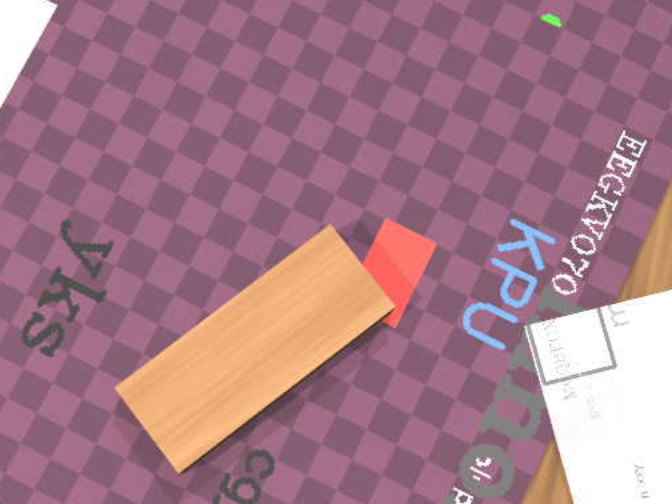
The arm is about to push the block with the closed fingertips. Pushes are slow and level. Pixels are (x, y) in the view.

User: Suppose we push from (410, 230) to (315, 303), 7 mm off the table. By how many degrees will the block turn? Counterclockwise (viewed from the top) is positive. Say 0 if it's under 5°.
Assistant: 0
